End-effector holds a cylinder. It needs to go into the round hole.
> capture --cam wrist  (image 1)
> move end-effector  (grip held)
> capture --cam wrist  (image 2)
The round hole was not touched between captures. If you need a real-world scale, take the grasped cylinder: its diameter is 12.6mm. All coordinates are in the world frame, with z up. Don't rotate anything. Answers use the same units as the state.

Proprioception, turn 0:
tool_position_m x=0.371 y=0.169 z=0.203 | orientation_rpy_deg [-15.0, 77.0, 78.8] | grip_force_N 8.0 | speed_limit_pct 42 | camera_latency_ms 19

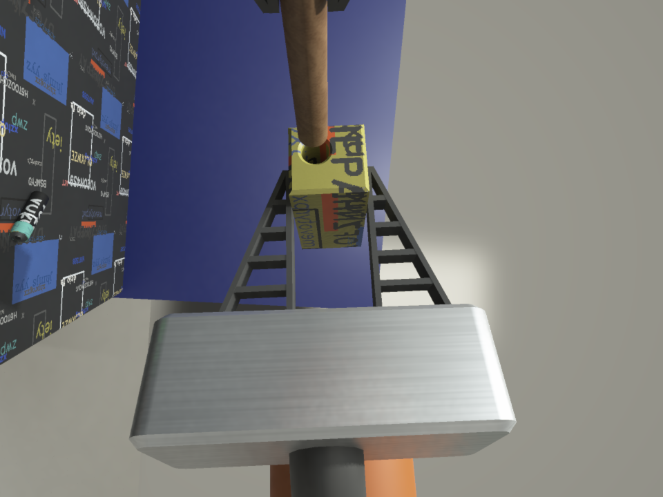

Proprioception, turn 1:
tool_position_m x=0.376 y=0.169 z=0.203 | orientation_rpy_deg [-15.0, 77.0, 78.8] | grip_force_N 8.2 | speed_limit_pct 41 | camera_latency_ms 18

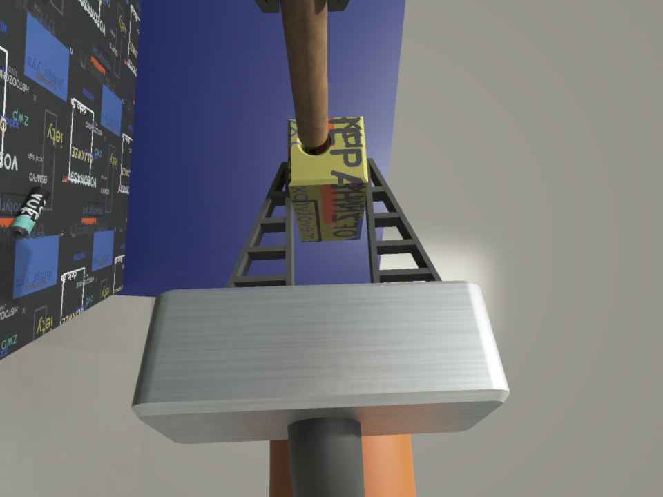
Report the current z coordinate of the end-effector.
0.203 m
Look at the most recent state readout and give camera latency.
18 ms
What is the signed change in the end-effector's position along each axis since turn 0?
x=0.005 y=0.000 z=0.000
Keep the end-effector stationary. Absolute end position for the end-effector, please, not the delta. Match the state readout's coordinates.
x=0.376 y=0.169 z=0.203
